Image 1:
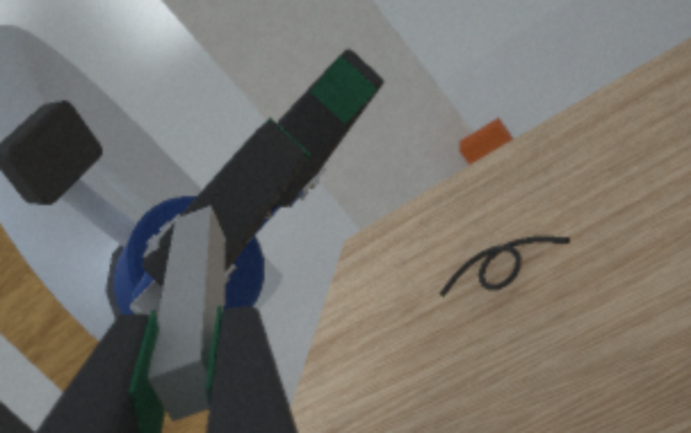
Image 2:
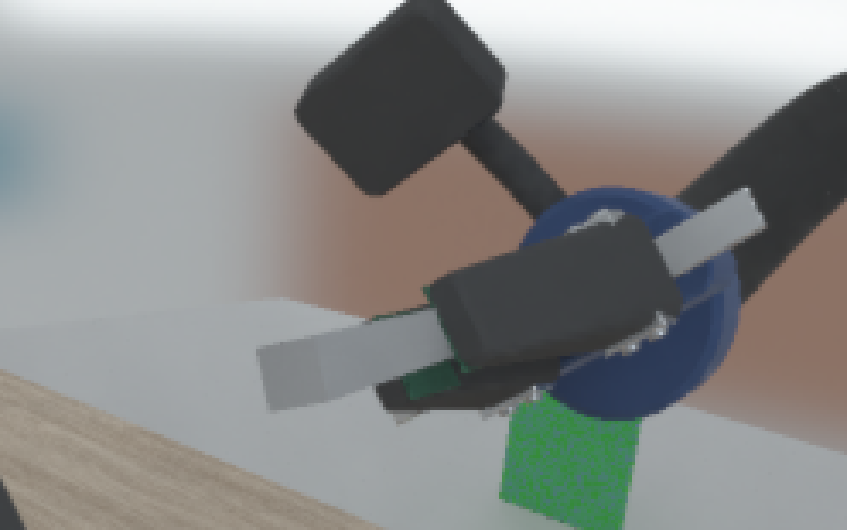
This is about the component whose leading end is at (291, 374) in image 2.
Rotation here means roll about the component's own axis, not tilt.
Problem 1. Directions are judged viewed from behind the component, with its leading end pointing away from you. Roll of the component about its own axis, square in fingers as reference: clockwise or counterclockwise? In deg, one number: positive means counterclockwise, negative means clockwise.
16
